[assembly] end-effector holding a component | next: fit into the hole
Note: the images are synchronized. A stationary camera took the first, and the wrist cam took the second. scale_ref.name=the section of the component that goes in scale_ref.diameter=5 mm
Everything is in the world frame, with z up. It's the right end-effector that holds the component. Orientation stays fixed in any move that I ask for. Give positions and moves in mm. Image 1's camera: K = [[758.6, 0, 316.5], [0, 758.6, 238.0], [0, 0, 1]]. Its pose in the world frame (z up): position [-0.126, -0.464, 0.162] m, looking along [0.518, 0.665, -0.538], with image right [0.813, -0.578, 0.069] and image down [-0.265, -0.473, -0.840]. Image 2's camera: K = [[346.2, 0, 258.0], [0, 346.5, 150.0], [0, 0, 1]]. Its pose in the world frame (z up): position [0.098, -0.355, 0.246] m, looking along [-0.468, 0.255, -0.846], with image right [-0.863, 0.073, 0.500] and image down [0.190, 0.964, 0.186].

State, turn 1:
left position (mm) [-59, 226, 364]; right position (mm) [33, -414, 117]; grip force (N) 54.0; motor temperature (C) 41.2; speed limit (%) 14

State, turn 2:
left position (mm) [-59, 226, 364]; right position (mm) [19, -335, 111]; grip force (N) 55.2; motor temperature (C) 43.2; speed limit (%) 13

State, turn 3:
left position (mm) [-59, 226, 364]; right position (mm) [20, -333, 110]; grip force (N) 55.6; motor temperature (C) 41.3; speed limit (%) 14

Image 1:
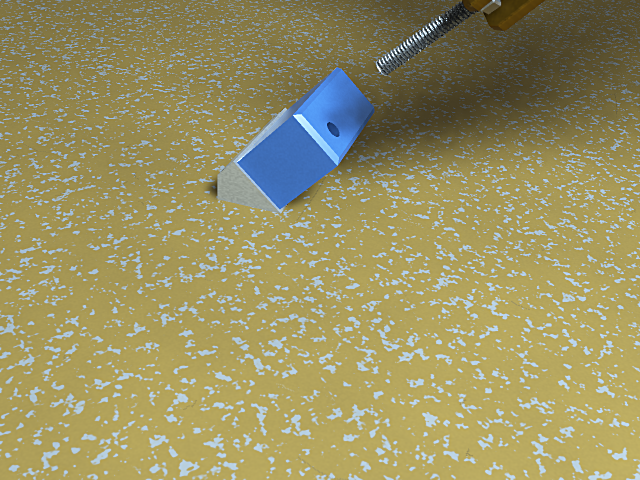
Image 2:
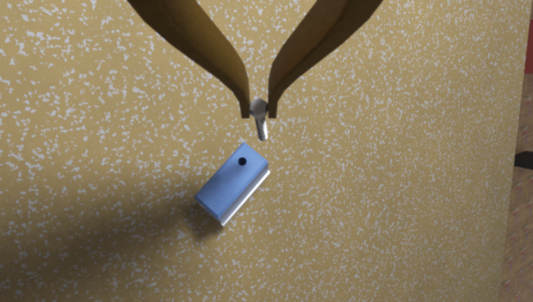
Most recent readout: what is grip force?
55.6 N
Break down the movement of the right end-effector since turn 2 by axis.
[1, 2, -1]
